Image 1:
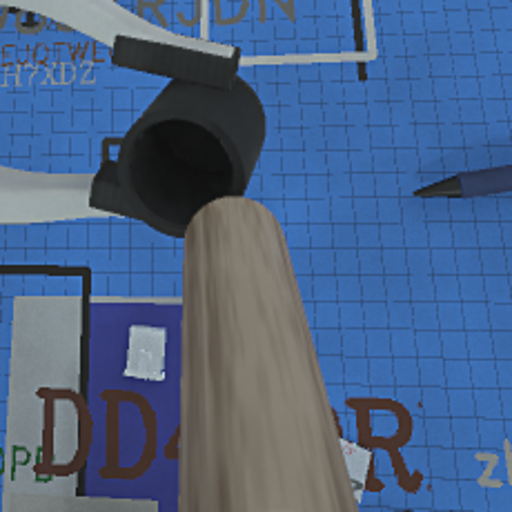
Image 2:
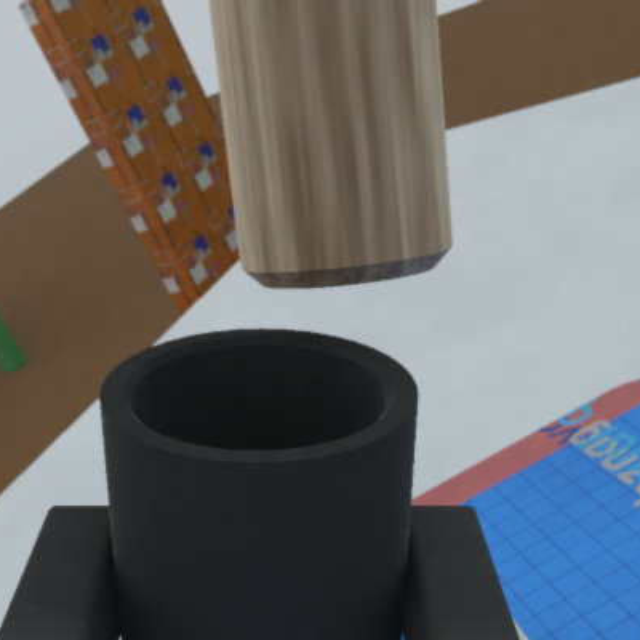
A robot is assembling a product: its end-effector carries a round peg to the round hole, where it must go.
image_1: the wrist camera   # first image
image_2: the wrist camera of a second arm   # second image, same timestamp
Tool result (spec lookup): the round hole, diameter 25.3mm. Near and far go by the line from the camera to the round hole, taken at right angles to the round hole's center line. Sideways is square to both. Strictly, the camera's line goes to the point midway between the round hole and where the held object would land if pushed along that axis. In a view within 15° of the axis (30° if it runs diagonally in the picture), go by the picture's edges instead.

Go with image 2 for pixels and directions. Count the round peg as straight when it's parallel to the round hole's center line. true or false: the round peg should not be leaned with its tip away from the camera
false
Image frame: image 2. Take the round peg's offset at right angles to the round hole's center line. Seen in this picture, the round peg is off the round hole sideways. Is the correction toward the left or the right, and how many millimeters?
Toward the left, 9.0 mm
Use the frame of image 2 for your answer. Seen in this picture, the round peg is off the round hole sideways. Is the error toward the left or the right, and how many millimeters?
Toward the right, 9.0 mm
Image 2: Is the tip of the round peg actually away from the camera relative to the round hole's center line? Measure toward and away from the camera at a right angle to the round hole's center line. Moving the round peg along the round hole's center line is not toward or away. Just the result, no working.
yes
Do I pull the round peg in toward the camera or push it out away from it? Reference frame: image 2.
Pull it in toward the camera, 16.2 mm.
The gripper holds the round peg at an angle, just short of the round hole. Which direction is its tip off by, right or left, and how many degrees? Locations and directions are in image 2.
Right, 7 degrees
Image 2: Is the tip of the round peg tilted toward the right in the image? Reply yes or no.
yes
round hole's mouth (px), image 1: (179, 173)
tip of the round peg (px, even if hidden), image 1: (234, 244)
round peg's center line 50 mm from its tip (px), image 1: (251, 388)
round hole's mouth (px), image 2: (259, 387)
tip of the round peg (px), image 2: (347, 275)
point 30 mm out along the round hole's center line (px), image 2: (256, 66)
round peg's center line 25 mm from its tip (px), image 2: (324, 28)
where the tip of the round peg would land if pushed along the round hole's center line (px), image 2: (346, 327)
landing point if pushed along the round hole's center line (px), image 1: (238, 230)
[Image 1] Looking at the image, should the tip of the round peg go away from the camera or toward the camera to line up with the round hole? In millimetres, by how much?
toward, 5.1 mm
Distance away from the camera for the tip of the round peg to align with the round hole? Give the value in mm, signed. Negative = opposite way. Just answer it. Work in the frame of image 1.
-5.1
